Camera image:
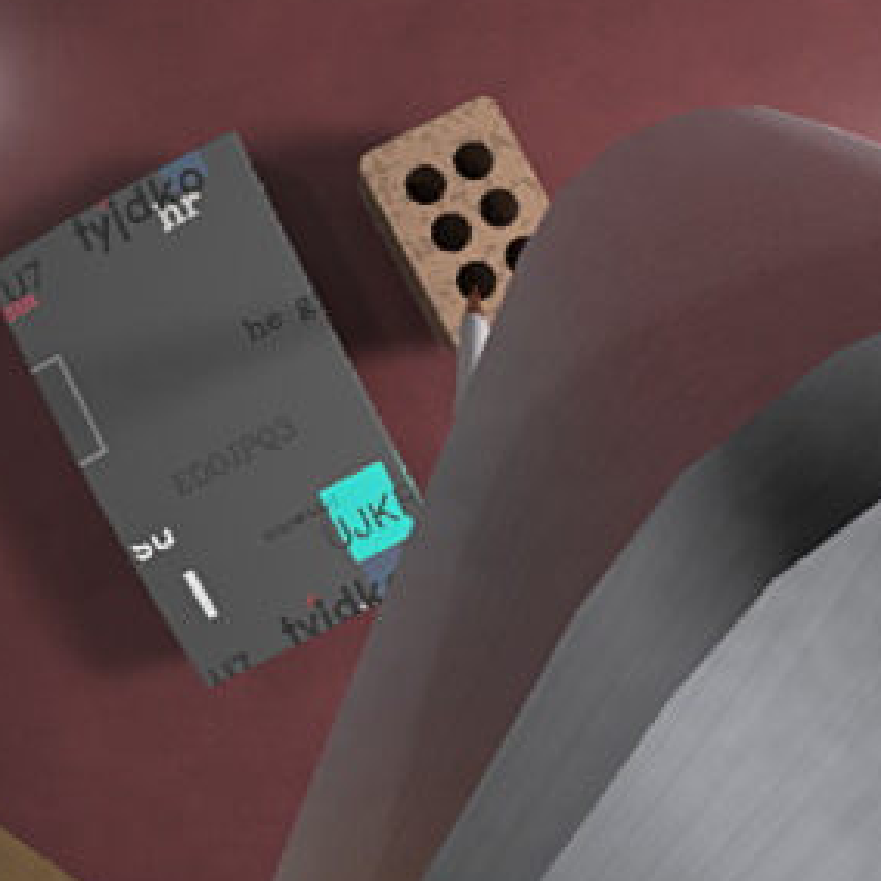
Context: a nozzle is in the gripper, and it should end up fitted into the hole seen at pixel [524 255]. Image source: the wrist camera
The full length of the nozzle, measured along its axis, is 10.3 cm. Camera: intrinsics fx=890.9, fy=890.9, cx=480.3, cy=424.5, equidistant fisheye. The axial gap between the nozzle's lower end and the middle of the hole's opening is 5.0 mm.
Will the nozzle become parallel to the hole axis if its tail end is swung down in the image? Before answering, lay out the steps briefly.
Tip at [474, 286]
50 mm back along its center line: [473, 357]
If it were straight, that would be at [507, 276]
The difference has a component of 81.4 px down in the image
At about 4.85 px/mm, that's 81.4 / 4.85 = 16.8 mm
Its tail end leans asin(16.8 / 50) = 20° that way, so its tip points up in the image
Final answer: no

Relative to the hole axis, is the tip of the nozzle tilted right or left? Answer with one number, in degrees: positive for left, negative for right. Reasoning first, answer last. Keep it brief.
Tip at [474, 286]
50 mm back along its center line: [473, 357]
If it were straight, that would be at [507, 276]
The difference has a component of 32.1 px left
At about 4.81 px/mm, that's 32.1 / 4.81 = 6.7 mm
Its tail end leans asin(6.7 / 50) = 8° that way, so its tip points right
Final answer: -8

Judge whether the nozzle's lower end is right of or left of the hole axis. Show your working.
Tip at [474, 286], hole at [524, 255]
Gap along the axis ≈ 5.0 mm
Pushed straight in, it lands at [472, 287]
Its miss has a component of 52.2 px left
Scale that way ≈ 3.71 px/mm
Offset = 52.2 / 3.71 = 14.1 mm
Final answer: left

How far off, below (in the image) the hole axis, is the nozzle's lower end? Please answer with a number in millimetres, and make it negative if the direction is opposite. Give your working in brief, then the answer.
Tip at [474, 286], hole at [524, 255]
Gap along the axis ≈ 5.0 mm
Pushed straight in, it lands at [472, 287]
Its miss has a component of 32.2 px down in the image
Scale that way ≈ 3.73 px/mm
Offset = 32.2 / 3.73 = 8.6 mm
Final answer: 8.6

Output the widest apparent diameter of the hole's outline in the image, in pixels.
41 px

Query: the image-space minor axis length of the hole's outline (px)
40 px

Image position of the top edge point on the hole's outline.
[524, 235]

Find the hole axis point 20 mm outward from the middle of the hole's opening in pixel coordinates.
[539, 249]

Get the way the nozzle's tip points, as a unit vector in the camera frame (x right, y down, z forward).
[0.00, -0.44, 0.90]

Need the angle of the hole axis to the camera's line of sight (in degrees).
12°
